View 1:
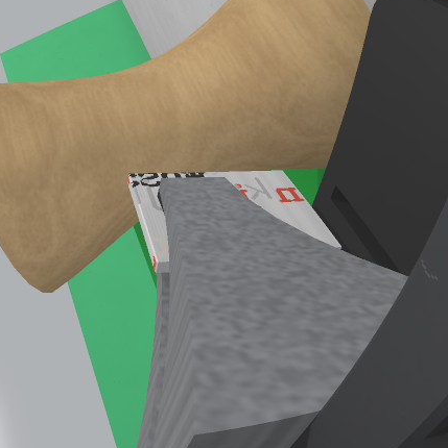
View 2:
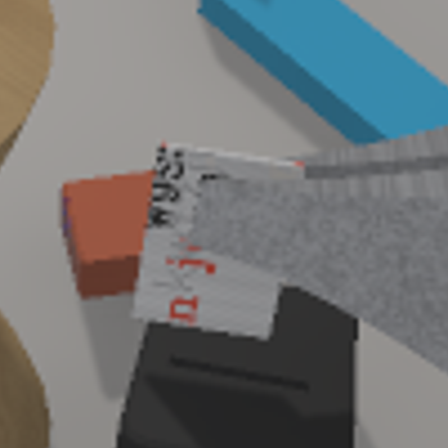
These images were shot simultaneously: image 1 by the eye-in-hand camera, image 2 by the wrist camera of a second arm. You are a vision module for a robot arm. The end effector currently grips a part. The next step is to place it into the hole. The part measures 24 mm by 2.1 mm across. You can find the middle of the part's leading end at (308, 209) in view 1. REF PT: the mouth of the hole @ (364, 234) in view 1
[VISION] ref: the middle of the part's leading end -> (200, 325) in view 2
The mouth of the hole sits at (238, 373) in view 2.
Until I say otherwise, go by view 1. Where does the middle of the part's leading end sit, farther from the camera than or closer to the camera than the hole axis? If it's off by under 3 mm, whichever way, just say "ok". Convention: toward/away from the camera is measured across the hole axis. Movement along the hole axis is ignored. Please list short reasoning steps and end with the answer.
View 1: leading end at (308, 209), hole at (364, 234)
View 2: leading end at (200, 325), hole at (238, 373)
Let g be the gap along the axis, d the offset away from view 1's camera, and s the offset downward in view 1
s ≈ -5.2 mm
In view 1 it looks 10.1 mm out along the axis: 0.76 g + 0.64 d + 0.02 s = 10.1
In view 2 it looks 6.9 mm out along the axis: 0.87 g - 0.34 d - 0.35 s = 6.9
Solving: g = 8.2 mm, d = 6.2 mm
=> farther
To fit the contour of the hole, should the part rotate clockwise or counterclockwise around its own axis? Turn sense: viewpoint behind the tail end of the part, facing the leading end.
clockwise
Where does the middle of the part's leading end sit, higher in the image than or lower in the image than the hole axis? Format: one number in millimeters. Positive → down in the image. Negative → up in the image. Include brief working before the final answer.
Leading end at (308, 209), hole at (364, 234)
Gap along the axis ≈ 8.1 mm
Pushed straight in, it lands at (343, 207)
Its miss has a component of 29.1 px up in the image
Scale that way ≈ 5.55 px/mm
Offset = 29.1 / 5.55 = 5.2 mm
=> -5.2
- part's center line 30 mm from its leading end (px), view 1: (152, 217)
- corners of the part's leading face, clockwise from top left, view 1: (283, 170), (342, 246), (338, 256), (280, 179)
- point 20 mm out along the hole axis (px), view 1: (270, 243)
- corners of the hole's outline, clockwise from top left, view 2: (169, 356), (309, 382), (308, 391), (167, 364)
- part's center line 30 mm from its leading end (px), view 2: (230, 165)
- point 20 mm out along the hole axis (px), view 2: (259, 272)
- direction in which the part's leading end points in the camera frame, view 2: [-0.10, 0.83, 0.55]
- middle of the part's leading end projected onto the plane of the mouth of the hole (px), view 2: (192, 366)
